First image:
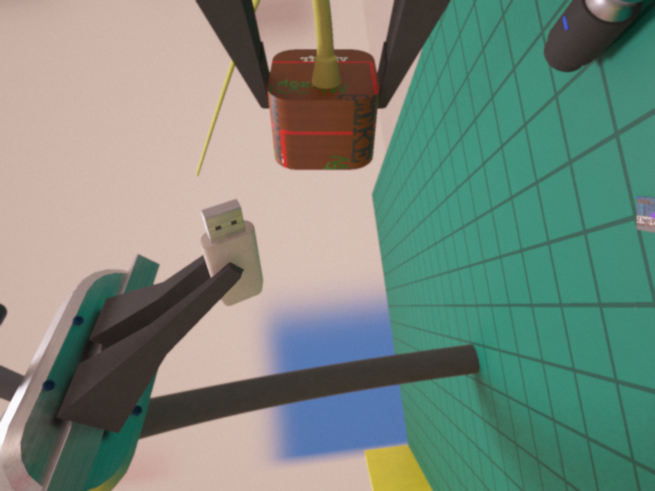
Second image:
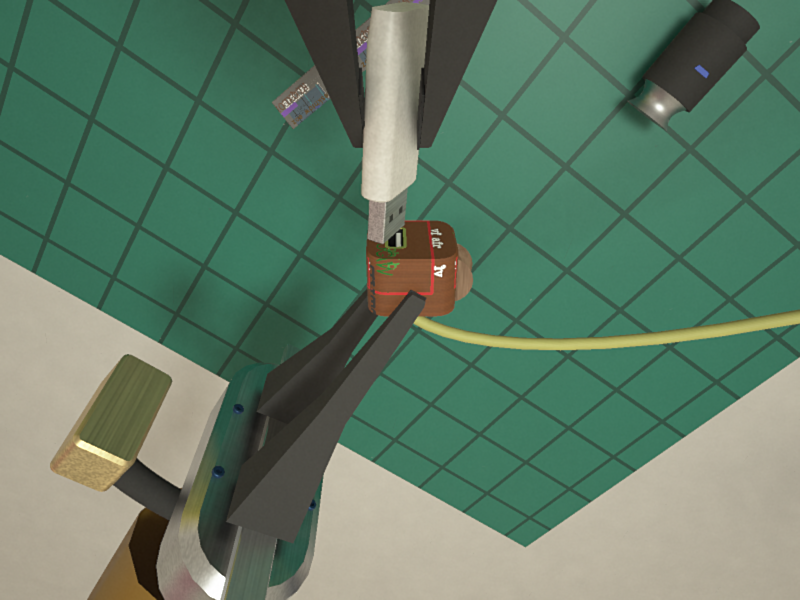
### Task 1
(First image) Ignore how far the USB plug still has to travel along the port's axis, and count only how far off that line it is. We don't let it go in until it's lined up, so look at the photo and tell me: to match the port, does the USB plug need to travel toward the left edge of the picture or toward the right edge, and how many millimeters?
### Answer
Toward the right edge, 33 mm
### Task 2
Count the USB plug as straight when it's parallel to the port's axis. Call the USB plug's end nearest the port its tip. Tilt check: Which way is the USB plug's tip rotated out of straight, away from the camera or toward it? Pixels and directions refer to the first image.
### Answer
The tip is rotated 4° toward the camera.
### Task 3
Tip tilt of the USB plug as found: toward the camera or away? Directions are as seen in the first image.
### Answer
As found, the tip is tilted 4° toward the camera.
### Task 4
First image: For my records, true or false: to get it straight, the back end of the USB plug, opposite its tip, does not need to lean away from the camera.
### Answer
True
